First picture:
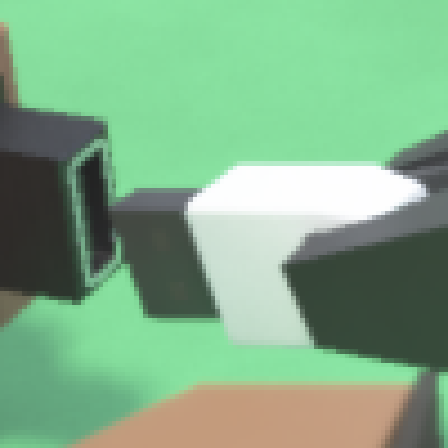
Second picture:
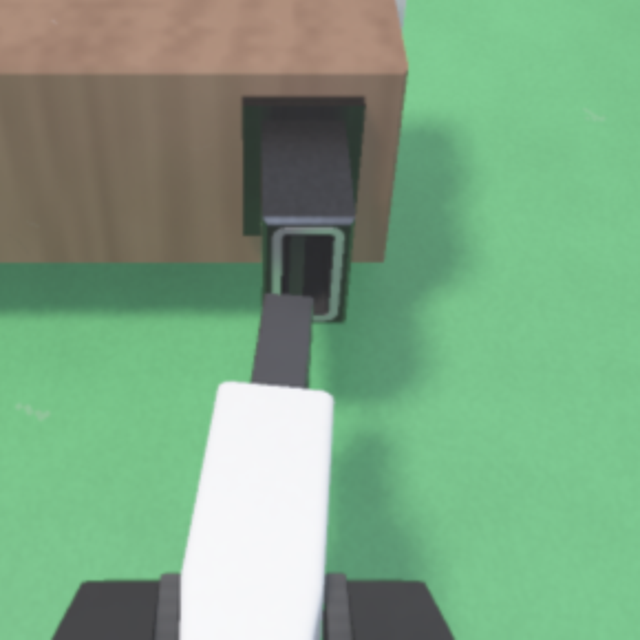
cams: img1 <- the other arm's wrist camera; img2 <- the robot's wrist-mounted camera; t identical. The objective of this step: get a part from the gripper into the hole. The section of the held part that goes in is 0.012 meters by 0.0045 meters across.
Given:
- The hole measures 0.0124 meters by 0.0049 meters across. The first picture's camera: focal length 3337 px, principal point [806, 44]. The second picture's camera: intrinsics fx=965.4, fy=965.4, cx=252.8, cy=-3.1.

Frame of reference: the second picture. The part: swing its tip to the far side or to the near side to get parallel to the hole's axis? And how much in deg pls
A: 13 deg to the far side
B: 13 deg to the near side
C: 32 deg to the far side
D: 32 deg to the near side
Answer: B
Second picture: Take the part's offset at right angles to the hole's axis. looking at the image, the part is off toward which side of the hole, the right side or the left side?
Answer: the left side
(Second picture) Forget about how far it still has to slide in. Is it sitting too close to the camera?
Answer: No
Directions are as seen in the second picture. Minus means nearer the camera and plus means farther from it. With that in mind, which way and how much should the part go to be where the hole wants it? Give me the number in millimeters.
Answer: -2 mm
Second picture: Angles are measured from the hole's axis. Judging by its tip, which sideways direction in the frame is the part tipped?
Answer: Right
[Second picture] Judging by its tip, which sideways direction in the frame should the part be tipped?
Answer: Left
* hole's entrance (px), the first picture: [95, 212]
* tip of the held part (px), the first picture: [139, 253]
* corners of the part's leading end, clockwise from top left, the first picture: [105, 208], [135, 187], [173, 297], [144, 320]
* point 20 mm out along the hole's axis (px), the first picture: [277, 244]
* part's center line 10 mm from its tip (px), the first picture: [218, 255]
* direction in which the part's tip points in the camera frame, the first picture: [-0.85, 0.02, 0.53]
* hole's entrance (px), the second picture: [306, 276]
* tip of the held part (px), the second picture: [287, 344]
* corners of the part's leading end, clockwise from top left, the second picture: [264, 290], [314, 295], [309, 395], [262, 390]
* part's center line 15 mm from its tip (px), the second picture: [270, 483]
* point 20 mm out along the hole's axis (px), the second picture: [317, 485]
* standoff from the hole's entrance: 6 mm
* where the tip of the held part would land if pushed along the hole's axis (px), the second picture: [285, 291]
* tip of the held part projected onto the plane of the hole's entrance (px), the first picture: [88, 244]
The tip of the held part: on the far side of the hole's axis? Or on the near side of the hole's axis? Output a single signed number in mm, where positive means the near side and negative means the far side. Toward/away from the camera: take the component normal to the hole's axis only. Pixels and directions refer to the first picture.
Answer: 0
